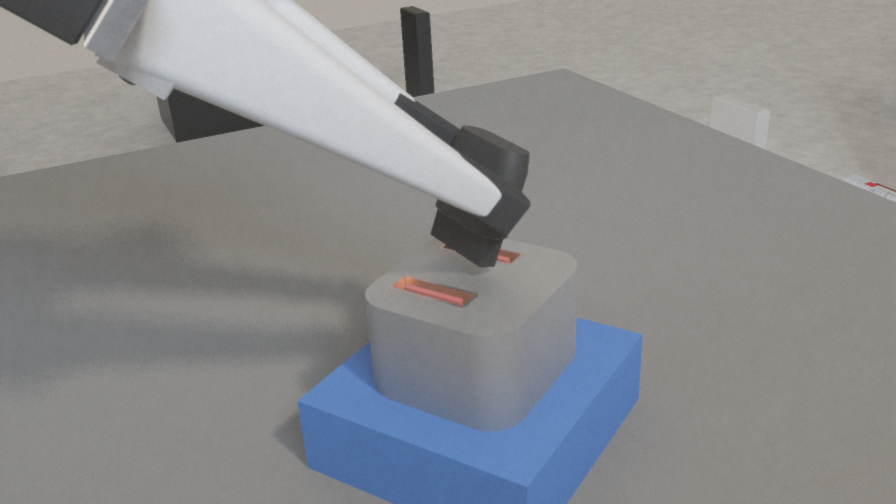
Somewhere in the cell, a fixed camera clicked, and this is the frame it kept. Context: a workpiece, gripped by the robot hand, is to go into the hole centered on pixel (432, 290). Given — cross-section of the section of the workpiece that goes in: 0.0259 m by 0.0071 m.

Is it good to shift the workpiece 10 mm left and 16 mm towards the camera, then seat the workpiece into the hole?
No. Swing the workpiece's back end 19° left and 7° towards the camera, pivoting on its bottom. Turn it 18° counterclockwise, as seen from its back end. Then make that move, and slide it straight in.
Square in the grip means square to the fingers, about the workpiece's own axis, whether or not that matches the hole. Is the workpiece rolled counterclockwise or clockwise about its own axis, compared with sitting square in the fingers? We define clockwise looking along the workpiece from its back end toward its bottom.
Counterclockwise
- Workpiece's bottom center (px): x=461, y=250
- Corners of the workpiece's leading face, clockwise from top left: x=429, y=234, x=444, y=234, x=495, y=267, x=479, y=267
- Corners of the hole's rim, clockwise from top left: x=391, y=286, x=404, y=276, x=475, y=294, x=462, y=306
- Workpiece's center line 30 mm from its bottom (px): x=487, y=164
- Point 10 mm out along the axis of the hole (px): x=430, y=262
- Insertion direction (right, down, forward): [0.05, 0.89, 0.46]
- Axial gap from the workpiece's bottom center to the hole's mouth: 5 mm
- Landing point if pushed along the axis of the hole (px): x=462, y=264
